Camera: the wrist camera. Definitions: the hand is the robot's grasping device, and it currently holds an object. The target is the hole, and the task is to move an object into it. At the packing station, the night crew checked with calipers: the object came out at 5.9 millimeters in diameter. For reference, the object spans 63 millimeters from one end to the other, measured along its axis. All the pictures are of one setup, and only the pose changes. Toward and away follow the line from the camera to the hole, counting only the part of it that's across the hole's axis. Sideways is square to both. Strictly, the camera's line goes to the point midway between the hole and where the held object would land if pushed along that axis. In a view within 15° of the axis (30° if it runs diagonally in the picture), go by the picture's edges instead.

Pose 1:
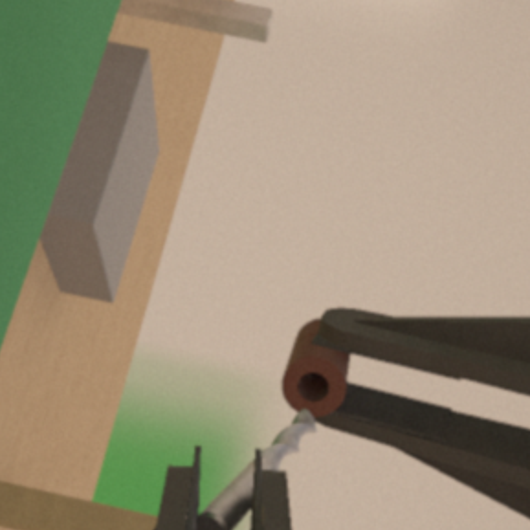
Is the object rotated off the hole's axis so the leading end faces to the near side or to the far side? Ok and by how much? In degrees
5° to the far side
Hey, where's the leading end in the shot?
[308, 420]
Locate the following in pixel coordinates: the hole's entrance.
[313, 387]
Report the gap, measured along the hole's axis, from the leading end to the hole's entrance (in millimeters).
9.4

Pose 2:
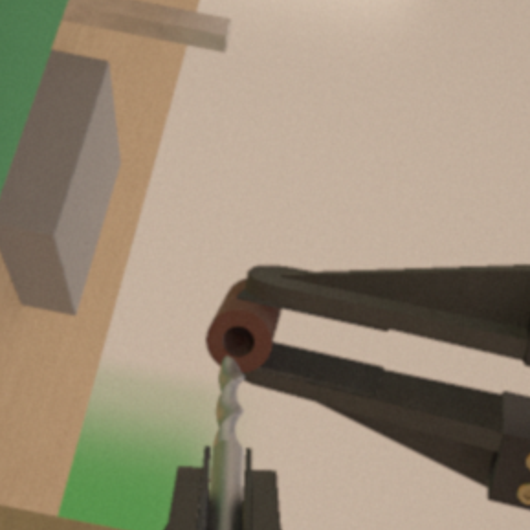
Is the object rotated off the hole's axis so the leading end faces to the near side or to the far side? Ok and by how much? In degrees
5° to the near side
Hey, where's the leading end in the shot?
[232, 367]
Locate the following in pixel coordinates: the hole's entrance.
[238, 341]
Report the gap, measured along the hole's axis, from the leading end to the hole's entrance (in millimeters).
4.8

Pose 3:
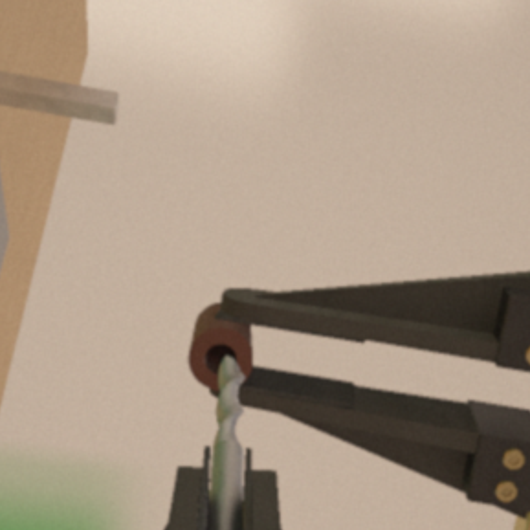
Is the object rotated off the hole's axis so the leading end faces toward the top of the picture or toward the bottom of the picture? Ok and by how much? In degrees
12° up
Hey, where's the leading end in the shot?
[232, 367]
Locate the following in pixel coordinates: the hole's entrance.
[220, 359]
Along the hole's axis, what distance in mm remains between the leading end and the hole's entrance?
Can't tell exactly when looking along the axis: probably 0 to 19 mm. A look from the side would settle it.

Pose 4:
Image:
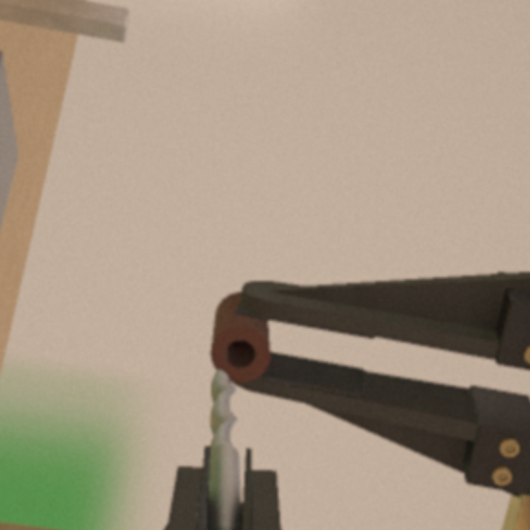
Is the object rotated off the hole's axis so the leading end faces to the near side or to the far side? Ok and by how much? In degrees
3° to the near side
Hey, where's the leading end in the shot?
[223, 380]
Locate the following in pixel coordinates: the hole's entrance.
[240, 354]
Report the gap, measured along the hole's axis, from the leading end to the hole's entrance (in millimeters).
21.9

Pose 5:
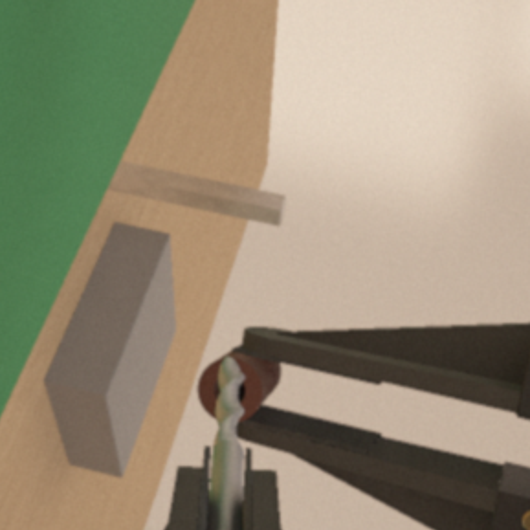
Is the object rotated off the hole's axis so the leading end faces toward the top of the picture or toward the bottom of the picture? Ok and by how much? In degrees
19° up
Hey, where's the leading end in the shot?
[232, 367]
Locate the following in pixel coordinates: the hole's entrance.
[229, 390]
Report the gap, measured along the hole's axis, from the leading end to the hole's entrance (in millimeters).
2.1

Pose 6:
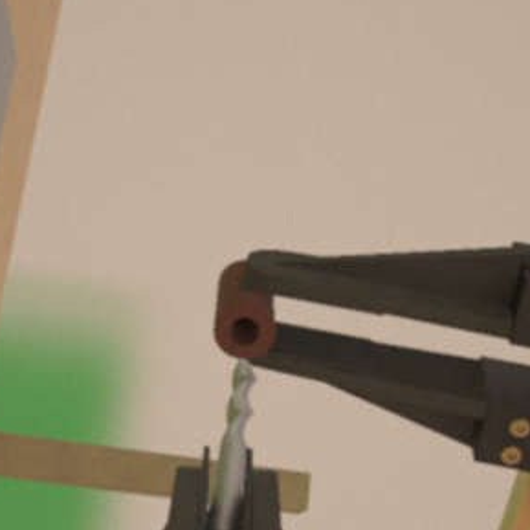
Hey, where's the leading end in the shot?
[246, 369]
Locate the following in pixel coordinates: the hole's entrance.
[244, 331]
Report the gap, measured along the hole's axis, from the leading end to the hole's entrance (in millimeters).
17.1

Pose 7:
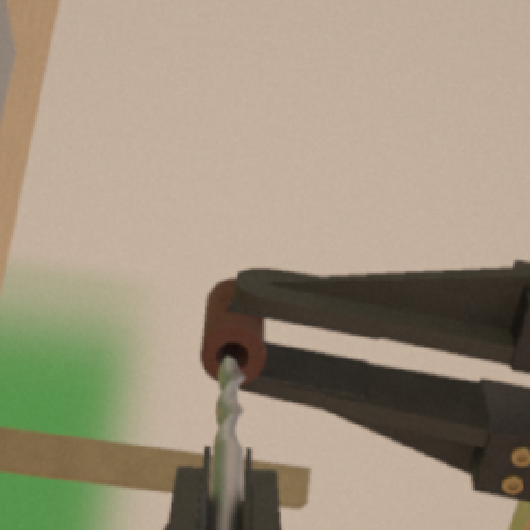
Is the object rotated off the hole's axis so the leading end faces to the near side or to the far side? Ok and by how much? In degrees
0°
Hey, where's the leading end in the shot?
[232, 367]
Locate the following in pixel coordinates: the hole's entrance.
[232, 356]
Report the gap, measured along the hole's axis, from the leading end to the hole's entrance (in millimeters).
5.2

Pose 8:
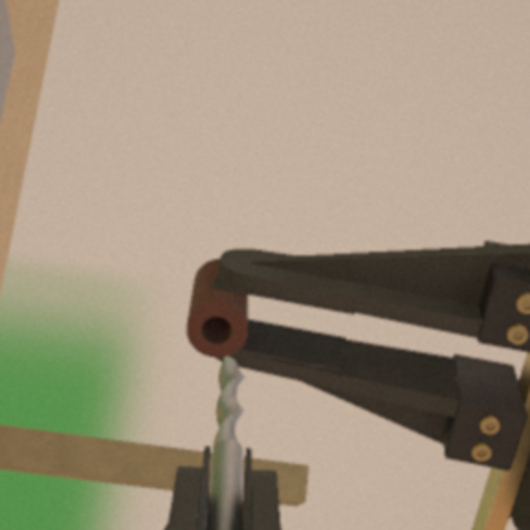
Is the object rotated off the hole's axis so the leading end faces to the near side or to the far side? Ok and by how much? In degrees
0°
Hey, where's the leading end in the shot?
[232, 367]
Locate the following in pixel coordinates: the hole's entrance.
[216, 330]
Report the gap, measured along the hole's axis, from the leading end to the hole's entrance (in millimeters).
19.3
